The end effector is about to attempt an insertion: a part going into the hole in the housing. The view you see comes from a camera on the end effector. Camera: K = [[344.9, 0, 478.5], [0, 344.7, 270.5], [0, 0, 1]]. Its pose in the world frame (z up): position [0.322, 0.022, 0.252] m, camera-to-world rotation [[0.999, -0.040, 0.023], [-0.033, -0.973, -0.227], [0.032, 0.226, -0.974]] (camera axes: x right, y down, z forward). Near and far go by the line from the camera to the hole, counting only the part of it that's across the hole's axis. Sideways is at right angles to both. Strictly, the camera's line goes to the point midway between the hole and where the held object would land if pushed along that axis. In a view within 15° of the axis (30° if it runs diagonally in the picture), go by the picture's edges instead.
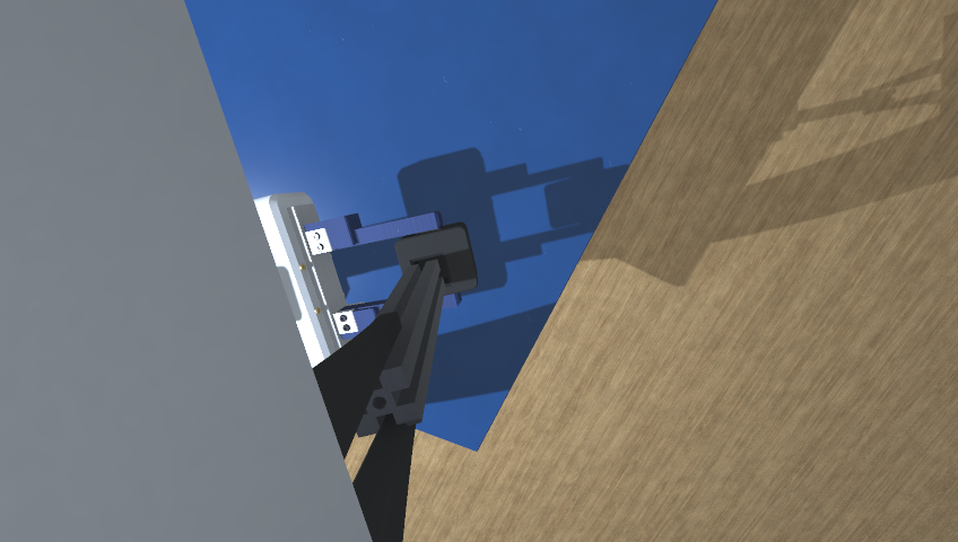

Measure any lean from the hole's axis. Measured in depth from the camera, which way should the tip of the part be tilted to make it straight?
Away from the camera
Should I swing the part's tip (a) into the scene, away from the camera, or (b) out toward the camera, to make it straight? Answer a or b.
a
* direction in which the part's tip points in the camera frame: [-0.04, -0.27, 0.96]
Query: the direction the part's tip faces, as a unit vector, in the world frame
[-0.01, 0.04, -1.00]
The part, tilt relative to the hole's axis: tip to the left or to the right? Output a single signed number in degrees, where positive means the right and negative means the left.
-2
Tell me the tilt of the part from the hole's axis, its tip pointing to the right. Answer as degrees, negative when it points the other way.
-2
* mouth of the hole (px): (431, 273)
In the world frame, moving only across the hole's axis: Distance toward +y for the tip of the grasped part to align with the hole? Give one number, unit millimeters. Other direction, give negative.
0.4
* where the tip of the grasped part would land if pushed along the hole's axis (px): (428, 273)
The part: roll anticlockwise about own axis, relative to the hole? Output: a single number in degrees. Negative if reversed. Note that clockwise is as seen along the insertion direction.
2
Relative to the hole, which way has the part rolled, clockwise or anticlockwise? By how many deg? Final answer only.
2 degrees anticlockwise
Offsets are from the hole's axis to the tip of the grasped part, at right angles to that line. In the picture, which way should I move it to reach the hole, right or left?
right
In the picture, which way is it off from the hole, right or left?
left
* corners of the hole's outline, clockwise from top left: (412, 262), (442, 255), (449, 283), (420, 290)
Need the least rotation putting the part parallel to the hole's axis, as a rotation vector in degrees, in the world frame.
[-2, -1, 0]
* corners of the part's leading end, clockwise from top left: (407, 266), (437, 258), (445, 287), (416, 294)
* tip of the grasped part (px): (426, 277)
